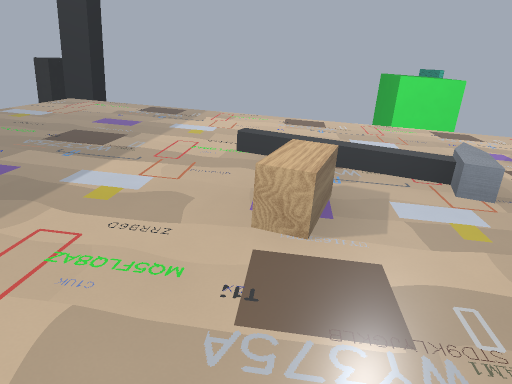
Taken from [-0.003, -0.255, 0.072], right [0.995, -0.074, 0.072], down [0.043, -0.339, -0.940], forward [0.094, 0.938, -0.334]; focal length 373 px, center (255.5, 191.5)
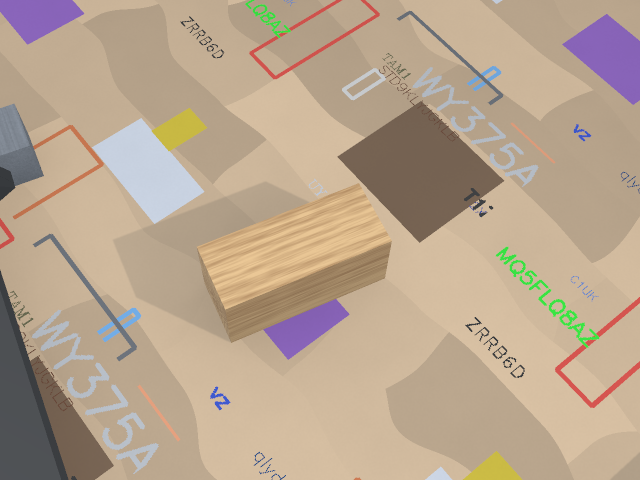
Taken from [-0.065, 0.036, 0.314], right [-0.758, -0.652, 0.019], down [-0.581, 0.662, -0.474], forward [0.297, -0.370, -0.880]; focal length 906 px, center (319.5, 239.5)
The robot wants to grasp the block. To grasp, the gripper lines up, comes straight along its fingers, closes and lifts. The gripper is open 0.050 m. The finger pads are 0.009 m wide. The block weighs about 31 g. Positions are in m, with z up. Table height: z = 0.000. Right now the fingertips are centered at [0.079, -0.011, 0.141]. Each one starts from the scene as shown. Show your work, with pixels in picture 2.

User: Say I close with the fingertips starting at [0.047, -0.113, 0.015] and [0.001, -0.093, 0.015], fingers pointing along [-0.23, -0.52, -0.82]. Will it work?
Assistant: Open fingertips: [339, 182] and [399, 288]
Their height above the table: 0.015 m
Way in: clear.
The fingers overlap it by 0.022 m from their tips.
Width at the pads: 0.026 m
Once gripped, the pads press on it head-on.
Weight: about 31 g
Center of mass: [294, 263]
The pads can hold that.
Answer: Yes

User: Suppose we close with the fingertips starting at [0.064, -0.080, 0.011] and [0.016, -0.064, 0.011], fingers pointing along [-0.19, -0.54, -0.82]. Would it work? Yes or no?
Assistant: Open fingertips: [250, 218] and [315, 322]
Their height above the table: 0.011 m
Way in: clear.
The fingers overlap it by 0.026 m from their tips.
Width at the pads: 0.028 m
Once gripped, the pads press on it head-on.
Weight: about 31 g
Center of mass: [294, 263]
The pads can hold that.
Answer: Yes

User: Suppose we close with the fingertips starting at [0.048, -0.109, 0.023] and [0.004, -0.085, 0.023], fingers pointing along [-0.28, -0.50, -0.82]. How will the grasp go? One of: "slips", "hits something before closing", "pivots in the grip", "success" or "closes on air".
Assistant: Open fingertips: [330, 177] and [380, 290]
Their height above the table: 0.023 m
Way in: clear.
The fingers overlap it by 0.012 m from their tips.
Width at the pads: 0.027 m
Once gripped, the pads press on it head-on.
Weight: about 31 g
Center of mass: [294, 263]
The pads can hold that.
Answer: success

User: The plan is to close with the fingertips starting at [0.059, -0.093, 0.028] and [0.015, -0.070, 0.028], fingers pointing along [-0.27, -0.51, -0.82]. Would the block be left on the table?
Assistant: Open fingertips: [280, 180] and [330, 295]
Their height above the table: 0.028 m
Way in: clear.
The fingers overlap it by 0.006 m from their tips.
Width at the pads: 0.026 m
Once gripped, the pads press on it head-on.
Weight: about 31 g
Center of mass: [294, 263]
The pads can hold that.
Answer: No

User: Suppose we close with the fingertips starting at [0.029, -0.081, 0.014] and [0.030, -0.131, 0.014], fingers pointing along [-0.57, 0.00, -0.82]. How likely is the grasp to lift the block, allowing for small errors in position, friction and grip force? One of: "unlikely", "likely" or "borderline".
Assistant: Open fingertips: [319, 265] and [402, 179]
Their height above the table: 0.014 m
Way in: a finger hits the block at [285, 219].
Answer: unlikely
